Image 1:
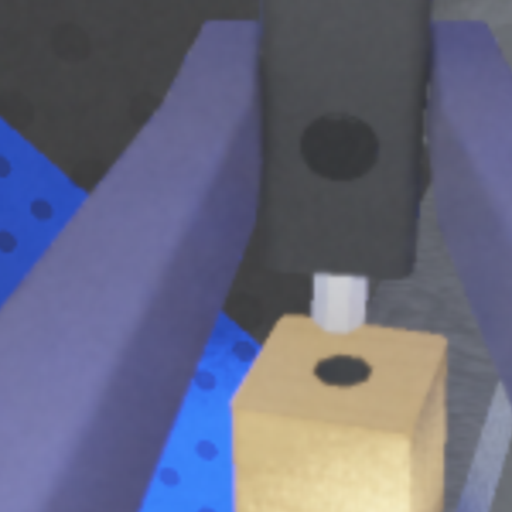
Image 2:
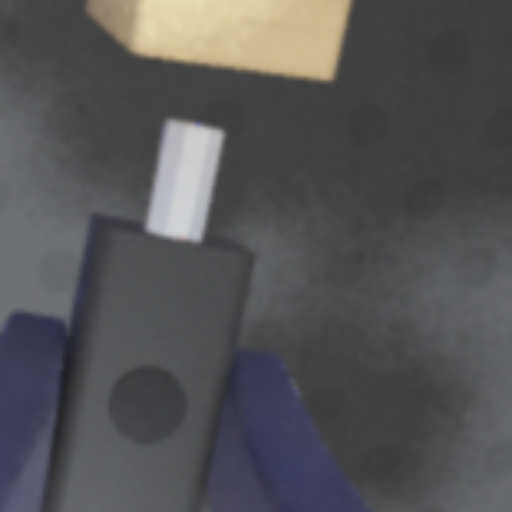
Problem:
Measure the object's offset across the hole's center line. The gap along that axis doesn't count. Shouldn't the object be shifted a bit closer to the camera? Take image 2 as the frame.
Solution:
No
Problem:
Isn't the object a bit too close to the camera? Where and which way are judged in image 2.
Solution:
Yes
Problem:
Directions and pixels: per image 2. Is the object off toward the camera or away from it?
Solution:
toward
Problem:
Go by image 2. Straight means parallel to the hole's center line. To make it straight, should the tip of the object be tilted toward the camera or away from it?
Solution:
The tip should be tilted 10.5° toward the camera.
